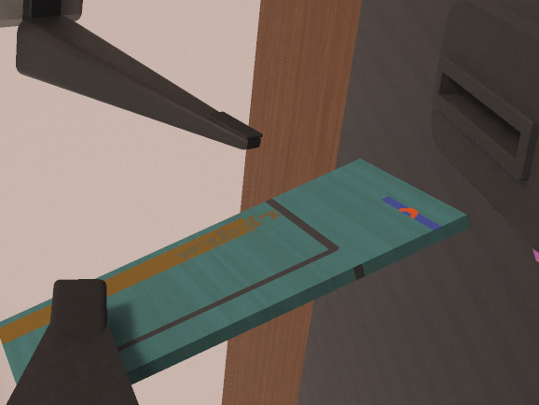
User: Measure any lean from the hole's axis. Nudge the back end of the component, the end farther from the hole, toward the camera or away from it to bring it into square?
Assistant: Away from it

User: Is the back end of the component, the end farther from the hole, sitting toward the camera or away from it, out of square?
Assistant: Toward the camera

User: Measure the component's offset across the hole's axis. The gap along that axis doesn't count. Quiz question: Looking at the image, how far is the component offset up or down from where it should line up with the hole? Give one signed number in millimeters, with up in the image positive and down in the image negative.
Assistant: -14.7 mm

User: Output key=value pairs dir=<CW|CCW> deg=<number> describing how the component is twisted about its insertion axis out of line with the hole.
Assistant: dir=CCW deg=2

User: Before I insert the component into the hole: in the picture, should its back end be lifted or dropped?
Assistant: Lifted

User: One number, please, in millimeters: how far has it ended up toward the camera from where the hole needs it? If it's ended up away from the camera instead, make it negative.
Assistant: -6.0 mm

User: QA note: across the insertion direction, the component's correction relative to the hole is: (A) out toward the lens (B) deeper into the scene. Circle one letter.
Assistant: A
